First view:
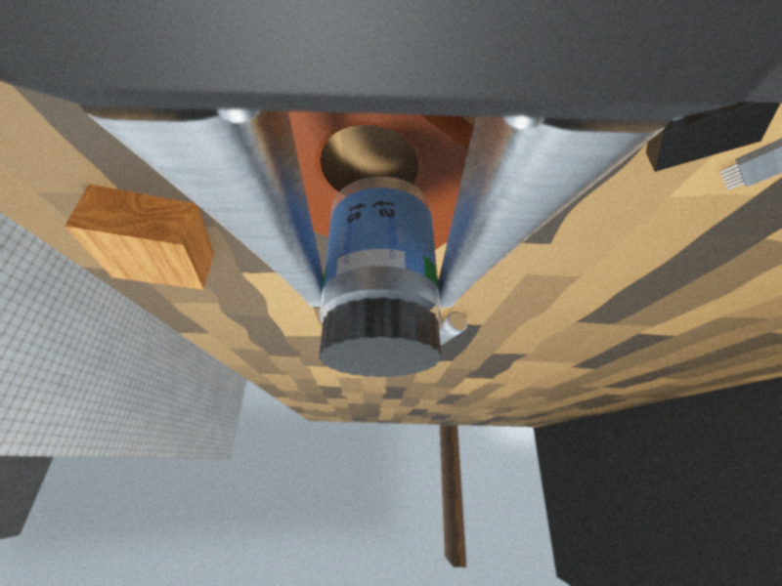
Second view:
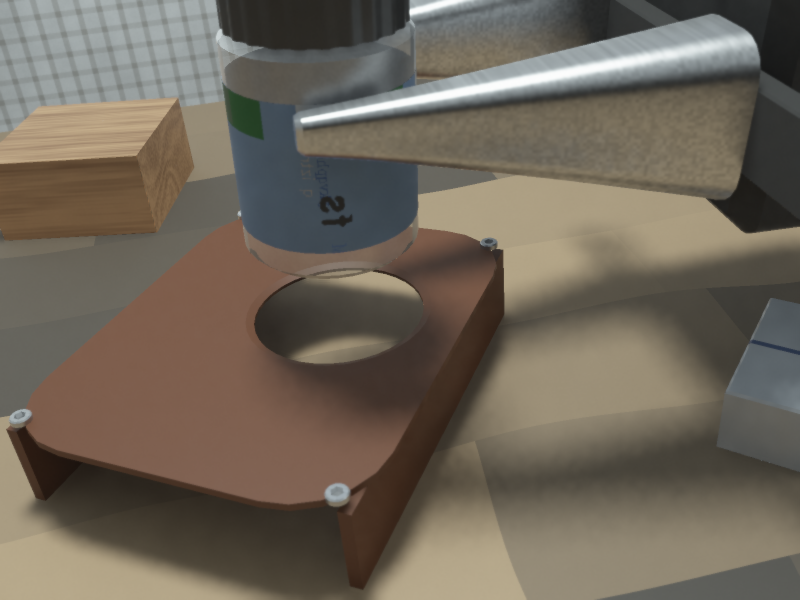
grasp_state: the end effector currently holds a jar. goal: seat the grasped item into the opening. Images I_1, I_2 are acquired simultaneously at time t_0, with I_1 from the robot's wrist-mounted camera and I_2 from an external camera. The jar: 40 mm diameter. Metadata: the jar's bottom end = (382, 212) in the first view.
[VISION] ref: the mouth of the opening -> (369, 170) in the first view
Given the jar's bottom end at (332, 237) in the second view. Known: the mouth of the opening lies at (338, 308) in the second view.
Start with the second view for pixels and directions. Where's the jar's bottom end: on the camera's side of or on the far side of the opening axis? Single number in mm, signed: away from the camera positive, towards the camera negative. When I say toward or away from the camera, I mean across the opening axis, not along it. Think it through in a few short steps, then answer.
The second view: leading end at (332, 237), opening at (338, 308)
The first view: leading end at (382, 212), opening at (369, 170)
Let g be the gap along the axis, d the offset away from the second view's camera, and s the offset to the right in the second view
s ≈ 1.0 mm
In the second view it looks 16.7 mm out along the axis: 0.84 g + 0.55 d = 16.7
In the first view it looks 6.2 mm across the axis (right is positive): -1.0 d - 0.01 s = 6.2
Solving: g = 23.9 mm, d = -6.2 mm
Answer: -6.2
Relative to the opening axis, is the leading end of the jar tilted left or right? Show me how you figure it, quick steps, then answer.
Leading end at (332, 237)
50 mm back along its center line: (315, 20)
If it were straight, that would be at (301, 19)
The difference has a component of 13.6 px right
At about 4.99 px/mm, that's 13.6 / 4.99 = 2.7 mm
Its back end leans asin(2.7 / 50) = 3° that way, so its leading end points left
Answer: left
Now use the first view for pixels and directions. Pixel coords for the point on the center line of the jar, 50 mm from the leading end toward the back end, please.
(380, 325)
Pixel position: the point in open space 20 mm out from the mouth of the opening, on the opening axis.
(367, 205)
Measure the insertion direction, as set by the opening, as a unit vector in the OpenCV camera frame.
[0.02, -0.89, 0.45]
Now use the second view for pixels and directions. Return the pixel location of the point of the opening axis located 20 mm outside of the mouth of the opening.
(328, 240)
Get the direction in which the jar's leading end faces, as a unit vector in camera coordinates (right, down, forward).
[0.02, 0.83, 0.56]
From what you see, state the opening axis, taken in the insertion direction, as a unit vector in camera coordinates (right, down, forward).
[0.08, 0.84, 0.54]
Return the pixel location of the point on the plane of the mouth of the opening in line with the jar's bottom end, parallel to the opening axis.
(344, 321)
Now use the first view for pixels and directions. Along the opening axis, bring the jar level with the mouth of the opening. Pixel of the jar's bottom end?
(383, 169)
